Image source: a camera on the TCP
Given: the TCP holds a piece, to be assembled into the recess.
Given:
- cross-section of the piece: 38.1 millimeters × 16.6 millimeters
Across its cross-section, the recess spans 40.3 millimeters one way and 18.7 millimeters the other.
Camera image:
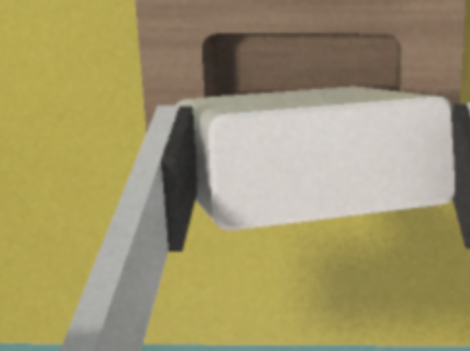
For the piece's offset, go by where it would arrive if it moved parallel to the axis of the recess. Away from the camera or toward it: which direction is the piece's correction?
Toward the camera.

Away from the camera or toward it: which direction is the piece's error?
Away from the camera.

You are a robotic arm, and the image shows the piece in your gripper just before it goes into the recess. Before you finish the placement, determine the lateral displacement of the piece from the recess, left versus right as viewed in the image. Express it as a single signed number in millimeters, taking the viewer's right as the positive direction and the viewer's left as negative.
-3.9 mm

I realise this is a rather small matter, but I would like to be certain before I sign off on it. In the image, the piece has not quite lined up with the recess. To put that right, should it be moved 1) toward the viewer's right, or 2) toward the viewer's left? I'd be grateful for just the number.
1

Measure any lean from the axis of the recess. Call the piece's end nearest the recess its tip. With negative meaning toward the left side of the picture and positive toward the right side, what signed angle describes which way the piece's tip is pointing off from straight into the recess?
-15°

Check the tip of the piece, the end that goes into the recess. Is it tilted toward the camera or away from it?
Away from it

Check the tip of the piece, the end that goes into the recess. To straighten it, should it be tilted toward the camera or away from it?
Toward the camera
